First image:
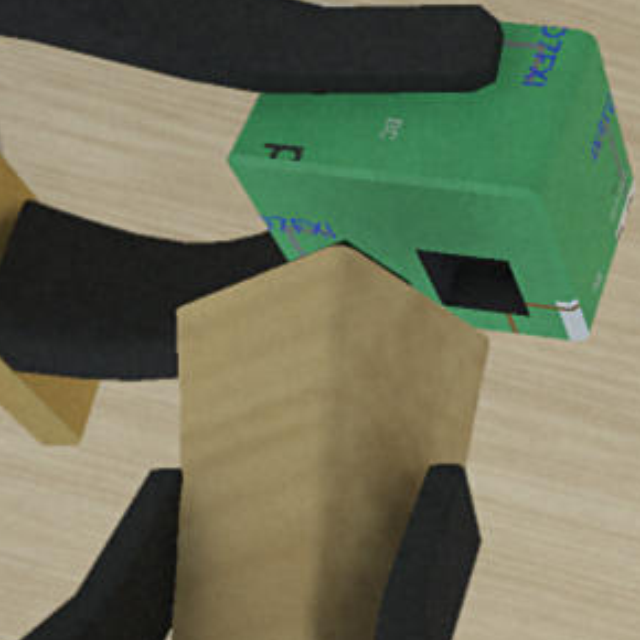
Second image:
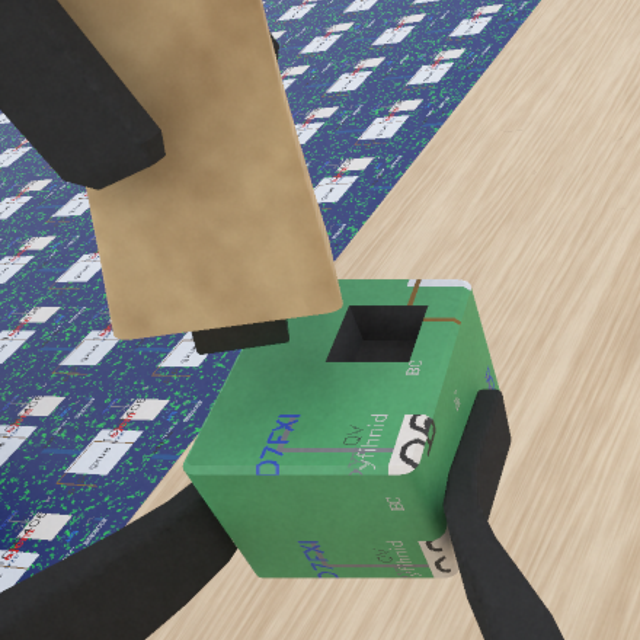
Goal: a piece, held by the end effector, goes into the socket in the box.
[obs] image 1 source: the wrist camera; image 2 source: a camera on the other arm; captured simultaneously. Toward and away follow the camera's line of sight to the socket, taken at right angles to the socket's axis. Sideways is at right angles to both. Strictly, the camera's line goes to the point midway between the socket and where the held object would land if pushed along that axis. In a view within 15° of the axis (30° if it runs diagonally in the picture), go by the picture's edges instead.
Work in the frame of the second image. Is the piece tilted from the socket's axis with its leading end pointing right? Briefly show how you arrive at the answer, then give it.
Leading end at (244, 330)
30 mm back along its center line: (177, 60)
If it were straight, that would be at (117, 90)
The difference has a component of 65.6 px right
At about 11.78 px/mm, that's 65.6 / 11.78 = 5.6 mm
Its tail end leans asin(5.6 / 30) = 11° that way, so its leading end points left
Answer: No

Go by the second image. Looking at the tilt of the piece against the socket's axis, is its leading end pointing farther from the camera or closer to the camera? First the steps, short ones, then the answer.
If it were straight, the piece would be seen about 52° from end-on
It's seen about 63° from end-on
Its tail end leans 63 - 52 = 11° farther from the camera, so its leading end points closer to the camera
Answer: Closer

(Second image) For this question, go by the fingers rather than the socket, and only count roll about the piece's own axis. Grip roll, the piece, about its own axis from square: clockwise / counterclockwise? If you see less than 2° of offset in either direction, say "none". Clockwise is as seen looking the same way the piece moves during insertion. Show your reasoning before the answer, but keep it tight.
Across its leading end, its midline runs from (200, 336) to (286, 324)
Square in the fingers, that would run from (205, 327) to (282, 332)
So it's rolled about 26° counterclockwise
Answer: Counterclockwise

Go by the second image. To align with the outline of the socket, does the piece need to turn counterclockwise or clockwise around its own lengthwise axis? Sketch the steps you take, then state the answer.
Across its leading end, its midline runs from (200, 336) to (286, 324)
Matched to the socket, that would run from (204, 328) to (283, 332)
So it's rolled about 24° counterclockwise
Answer: Clockwise

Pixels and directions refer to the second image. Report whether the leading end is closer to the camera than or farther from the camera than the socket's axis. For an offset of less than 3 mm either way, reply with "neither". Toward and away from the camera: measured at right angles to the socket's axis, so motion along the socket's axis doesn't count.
neither

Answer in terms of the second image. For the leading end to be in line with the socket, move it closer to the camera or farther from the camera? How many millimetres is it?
1.0 mm farther
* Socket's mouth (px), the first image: (474, 283)
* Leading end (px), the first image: (343, 274)
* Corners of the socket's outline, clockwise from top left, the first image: (414, 249), (508, 260), (531, 317), (442, 305)
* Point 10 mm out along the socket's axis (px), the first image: (445, 360)
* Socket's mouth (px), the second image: (378, 332)
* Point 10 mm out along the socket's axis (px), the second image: (354, 271)
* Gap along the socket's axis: 8.0 mm
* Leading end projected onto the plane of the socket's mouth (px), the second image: (269, 378)
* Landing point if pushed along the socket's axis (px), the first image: (370, 210)

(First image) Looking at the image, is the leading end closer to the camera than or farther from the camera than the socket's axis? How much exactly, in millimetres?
5.8 mm closer

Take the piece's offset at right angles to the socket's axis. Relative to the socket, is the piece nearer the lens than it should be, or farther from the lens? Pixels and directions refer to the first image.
Nearer
